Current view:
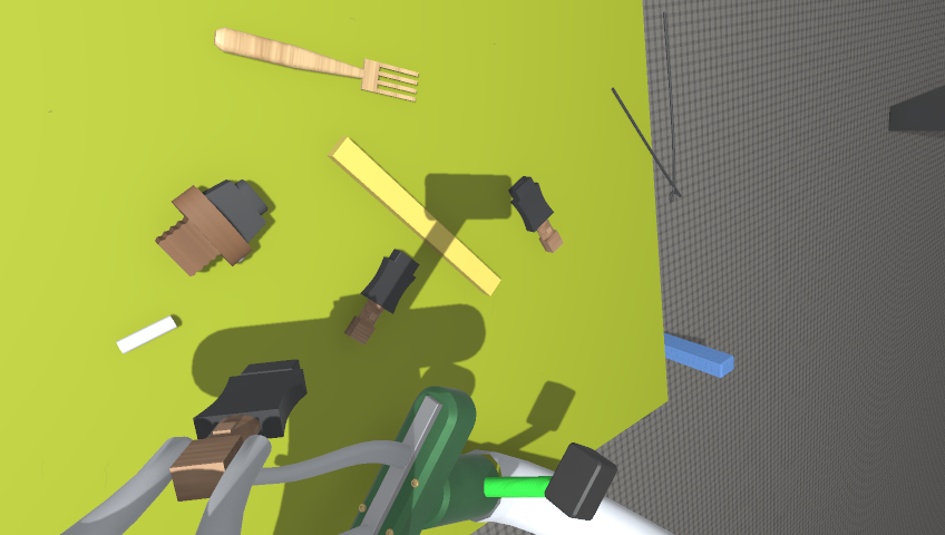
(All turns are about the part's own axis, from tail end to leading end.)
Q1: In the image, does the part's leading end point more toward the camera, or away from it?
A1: away

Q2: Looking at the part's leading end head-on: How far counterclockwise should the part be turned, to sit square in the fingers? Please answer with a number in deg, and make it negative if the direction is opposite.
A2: 6

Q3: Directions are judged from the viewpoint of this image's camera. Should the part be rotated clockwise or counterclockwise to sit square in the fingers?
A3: clockwise

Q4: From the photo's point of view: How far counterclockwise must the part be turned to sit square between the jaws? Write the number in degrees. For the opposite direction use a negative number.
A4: -6
